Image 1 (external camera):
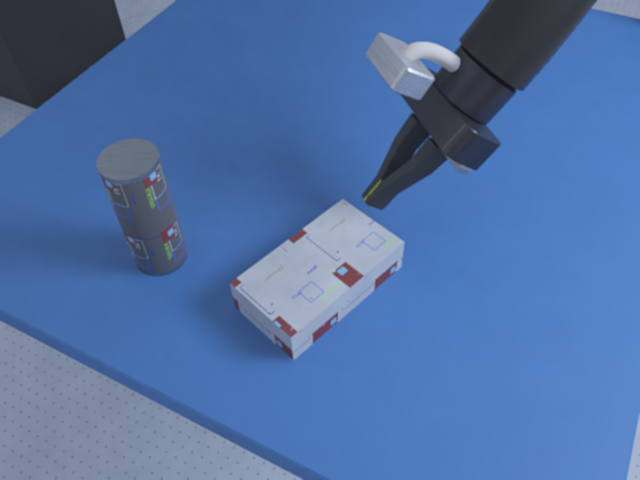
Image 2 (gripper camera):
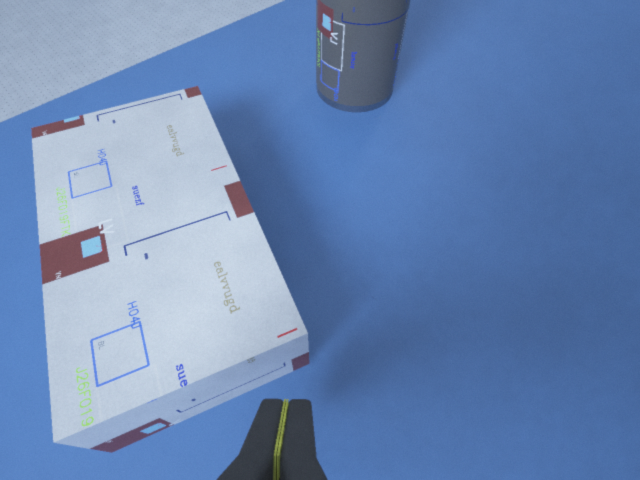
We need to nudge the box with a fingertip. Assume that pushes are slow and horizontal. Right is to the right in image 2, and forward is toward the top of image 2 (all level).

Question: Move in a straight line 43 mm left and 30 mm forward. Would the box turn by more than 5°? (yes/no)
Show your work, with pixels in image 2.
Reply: The push goes from [286, 433] to [172, 342].
In image 2, it goes mostly left.
The center of mass is at [162, 238]. Projected to the push's height, it's at [154, 227].
The push's line passes below the center of mass.
Pushing left, below the center of mass, turns it clockwise.
Answer: yes

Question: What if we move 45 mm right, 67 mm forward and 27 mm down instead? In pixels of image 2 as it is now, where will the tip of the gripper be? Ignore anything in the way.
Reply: [389, 285]
